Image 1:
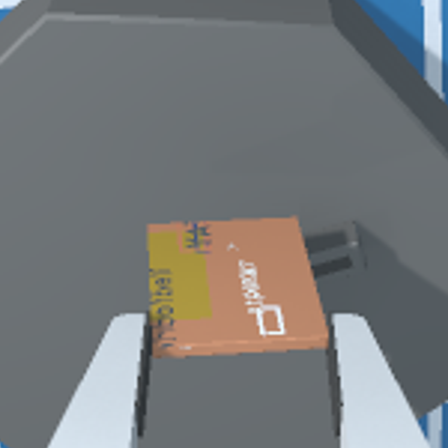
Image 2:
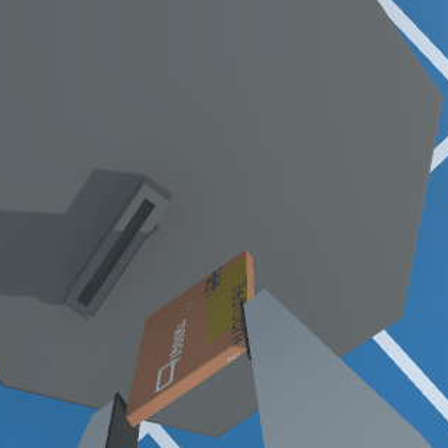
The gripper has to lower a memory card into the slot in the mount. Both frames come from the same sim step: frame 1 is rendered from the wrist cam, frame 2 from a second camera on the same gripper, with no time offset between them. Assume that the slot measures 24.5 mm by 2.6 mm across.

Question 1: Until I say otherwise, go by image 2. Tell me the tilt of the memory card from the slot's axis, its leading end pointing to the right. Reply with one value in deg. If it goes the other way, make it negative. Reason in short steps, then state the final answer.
Leading end at x=199, y=287
30 mm back along its center line: x=190, y=374
If it were straight, that would be at x=200, y=358
The difference has a component of 8.3 px to the left
At about 6.38 px/mm, that's 8.3 / 6.38 = 1.3 mm
Its tail end leans asin(1.3 / 30) = 2° that way, so its leading end points to the right
Answer: 2
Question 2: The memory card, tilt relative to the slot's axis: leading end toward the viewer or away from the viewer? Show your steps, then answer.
Leading end at x=199, y=287
30 mm back along its center line: x=190, y=374
If it were straight, that would be at x=200, y=358
The difference has a component of 17.6 px away from the viewer
At about 6.5 px/mm, that's 17.6 / 6.5 = 2.7 mm
Its tail end leans asin(2.7 / 30) = 5° that way, so its leading end points toward the viewer
Answer: toward
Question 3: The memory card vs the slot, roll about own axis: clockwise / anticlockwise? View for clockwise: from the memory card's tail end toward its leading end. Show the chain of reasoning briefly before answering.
Across its leading end, its midline runs from x=149, y=321 to x=249, y=253
Matched to the slot, that would run from x=164, y=336 to x=234, y=238
So it's rolled about 19° clockwise
Answer: clockwise
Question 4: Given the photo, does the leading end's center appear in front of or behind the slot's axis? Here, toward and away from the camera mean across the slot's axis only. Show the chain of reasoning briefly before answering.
Image 2: leading end at x=199, y=287, slot at x=116, y=252
Image 1: leading end at x=222, y=225, slot at x=283, y=280
Let g be the gap along the axis, d the offset away from image 2's camera, and s the offset to the right in image 2
s ≈ 17.0 mm
In image 2 it looks 1.8 mm out along the axis: 0.32 g + 0.94 d - 0.14 s = 1.8
In image 1 it looks -9.4 mm out along the axis: 0.59 g - 0.54 d - 0.59 s = -9.4
Solving: g = 3.9 mm, d = 3.1 mm
Answer: behind
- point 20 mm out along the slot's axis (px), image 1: x=287, y=356
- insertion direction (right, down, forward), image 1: [0.00, -0.54, 0.84]
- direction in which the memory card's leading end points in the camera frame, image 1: [-0.09, -0.50, 0.86]
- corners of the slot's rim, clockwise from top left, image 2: x=145, y=197, x=155, y=205, x=87, y=307, x=76, y=300
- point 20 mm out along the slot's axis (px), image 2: x=105, y=290
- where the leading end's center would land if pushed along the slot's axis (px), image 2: x=199, y=280
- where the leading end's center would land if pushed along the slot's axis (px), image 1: x=222, y=212
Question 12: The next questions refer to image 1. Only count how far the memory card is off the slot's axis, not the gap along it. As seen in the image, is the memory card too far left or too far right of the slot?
Too far left
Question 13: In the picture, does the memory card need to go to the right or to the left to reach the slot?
It needs to go to the right.
